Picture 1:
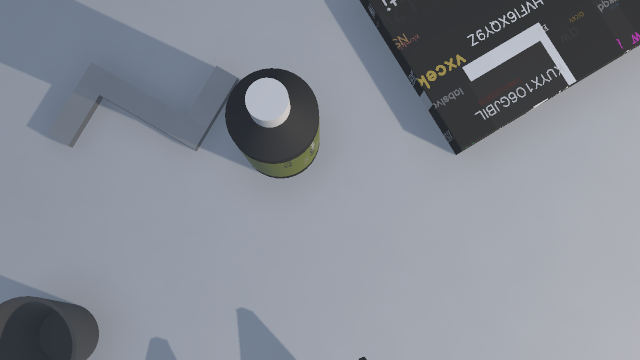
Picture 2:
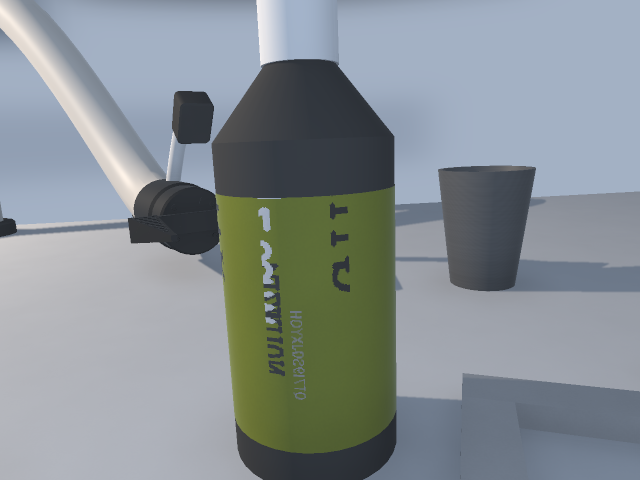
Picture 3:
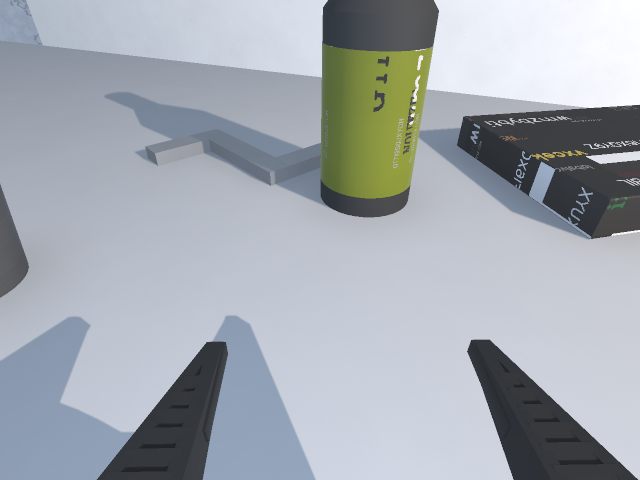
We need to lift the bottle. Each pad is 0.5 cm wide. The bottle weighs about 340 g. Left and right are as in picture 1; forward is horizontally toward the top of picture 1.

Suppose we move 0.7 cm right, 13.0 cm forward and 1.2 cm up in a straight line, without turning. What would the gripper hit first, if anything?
Nothing
